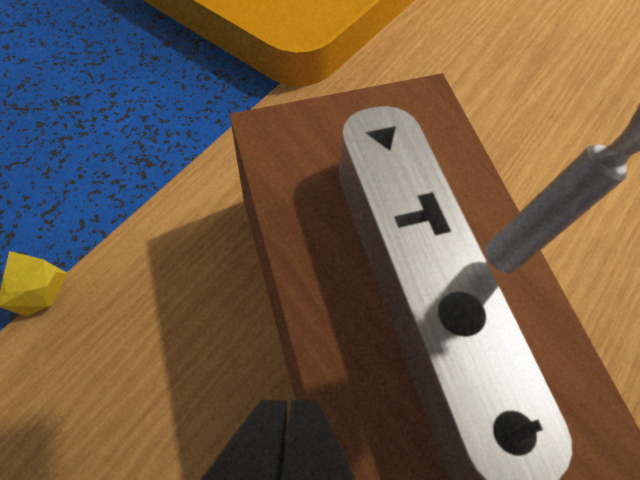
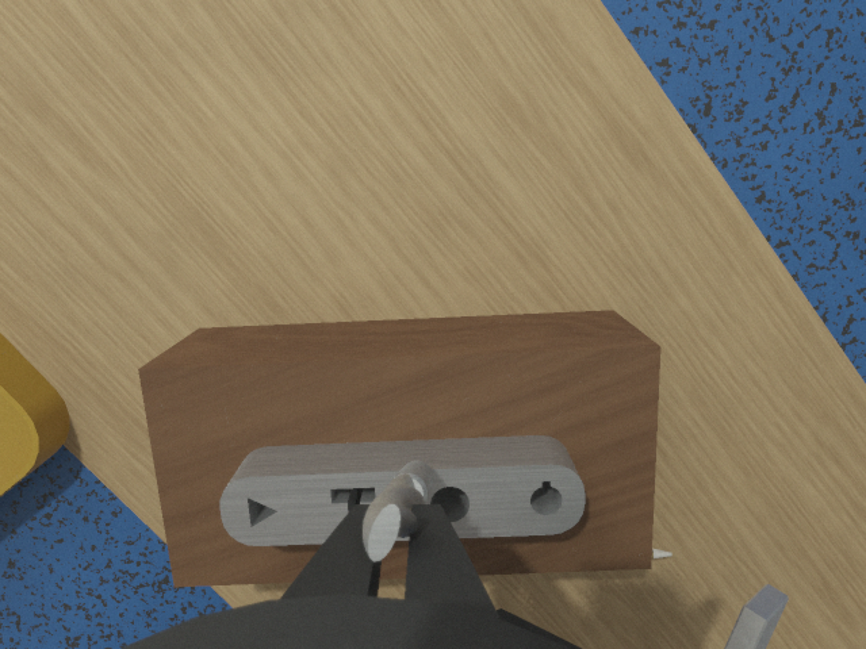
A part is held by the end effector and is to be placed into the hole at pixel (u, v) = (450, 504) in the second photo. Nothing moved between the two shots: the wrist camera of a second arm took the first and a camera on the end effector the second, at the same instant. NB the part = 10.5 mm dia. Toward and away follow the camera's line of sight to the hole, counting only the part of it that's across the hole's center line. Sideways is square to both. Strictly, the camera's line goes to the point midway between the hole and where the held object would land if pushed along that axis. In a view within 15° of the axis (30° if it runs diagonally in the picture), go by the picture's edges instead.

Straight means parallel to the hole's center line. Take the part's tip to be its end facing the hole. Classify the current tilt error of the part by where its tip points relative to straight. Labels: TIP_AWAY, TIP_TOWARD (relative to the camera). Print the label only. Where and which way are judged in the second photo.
TIP_AWAY
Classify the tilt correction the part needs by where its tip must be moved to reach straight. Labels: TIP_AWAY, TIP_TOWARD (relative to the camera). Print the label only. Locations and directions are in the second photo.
TIP_TOWARD
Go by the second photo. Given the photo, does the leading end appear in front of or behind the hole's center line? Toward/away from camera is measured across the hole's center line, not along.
in front
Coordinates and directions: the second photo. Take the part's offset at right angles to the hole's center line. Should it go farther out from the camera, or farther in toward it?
Farther out from the camera, 13 mm.
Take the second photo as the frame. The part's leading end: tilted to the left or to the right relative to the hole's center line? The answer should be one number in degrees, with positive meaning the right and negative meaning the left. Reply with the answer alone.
2
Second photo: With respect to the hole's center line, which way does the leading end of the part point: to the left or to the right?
right
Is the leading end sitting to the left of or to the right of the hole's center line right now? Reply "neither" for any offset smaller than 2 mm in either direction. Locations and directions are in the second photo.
left
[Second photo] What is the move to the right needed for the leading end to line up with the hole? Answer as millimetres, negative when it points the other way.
11
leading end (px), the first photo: x=499, y=258
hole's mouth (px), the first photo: x=462, y=313
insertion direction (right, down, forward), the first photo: [-0.03, 0.50, 0.86]
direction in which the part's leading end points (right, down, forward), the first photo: [-0.37, 0.57, 0.73]
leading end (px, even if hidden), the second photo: x=417, y=477
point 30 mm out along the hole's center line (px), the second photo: x=452, y=559
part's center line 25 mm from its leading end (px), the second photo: x=411, y=487
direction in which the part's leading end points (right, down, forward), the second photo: [0.04, 0.13, 0.99]
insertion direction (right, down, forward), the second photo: [0.00, -0.24, 0.97]
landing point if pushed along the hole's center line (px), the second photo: x=417, y=468
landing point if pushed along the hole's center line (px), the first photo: x=492, y=269
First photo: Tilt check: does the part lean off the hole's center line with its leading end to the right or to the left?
left
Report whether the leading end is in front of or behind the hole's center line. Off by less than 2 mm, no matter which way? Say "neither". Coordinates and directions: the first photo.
behind
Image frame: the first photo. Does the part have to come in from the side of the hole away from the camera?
Yes
